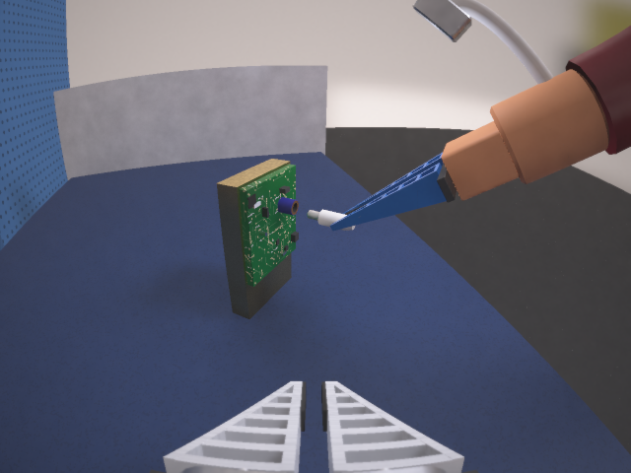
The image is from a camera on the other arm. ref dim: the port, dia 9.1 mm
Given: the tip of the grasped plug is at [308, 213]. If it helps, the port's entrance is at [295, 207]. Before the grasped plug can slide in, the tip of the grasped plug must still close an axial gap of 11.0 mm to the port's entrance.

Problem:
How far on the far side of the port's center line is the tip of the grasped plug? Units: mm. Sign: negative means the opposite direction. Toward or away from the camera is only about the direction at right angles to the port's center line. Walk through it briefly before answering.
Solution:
Tip at [308, 213], port at [295, 207]
Gap along the axis ≈ 11.0 mm
Pushed straight in, it lands at [298, 211]
Its miss has a component of 3.9 px to the far side
Scale that way ≈ 0.47 px/mm
Offset = 3.9 / 0.47 = 8.3 mm
Final answer: 8.3

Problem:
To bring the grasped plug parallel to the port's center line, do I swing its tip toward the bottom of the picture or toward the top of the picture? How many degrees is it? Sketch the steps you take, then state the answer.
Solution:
Tip at [308, 213]
20 mm back along its center line: [327, 218]
If it were straight, that would be at [327, 218]
The difference has a component of 0.3 px toward the bottom of the picture
At about 1.08 px/mm, that's 0.3 / 1.08 = 0.3 mm
Its rear end leans asin(0.3 / 20) = 1° that way, so its tip points toward the top of the picture
Final answer: Down, 1 degree

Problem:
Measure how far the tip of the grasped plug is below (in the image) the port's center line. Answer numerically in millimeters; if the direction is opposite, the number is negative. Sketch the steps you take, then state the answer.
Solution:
Tip at [308, 213], port at [295, 207]
Gap along the axis ≈ 11.0 mm
Pushed straight in, it lands at [298, 211]
Its miss has a component of 3.2 px toward the bottom of the picture
Scale that way ≈ 1.05 px/mm
Offset = 3.2 / 1.05 = 3.0 mm
Final answer: 3.0

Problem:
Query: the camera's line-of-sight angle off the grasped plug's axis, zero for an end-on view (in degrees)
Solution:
64 degrees
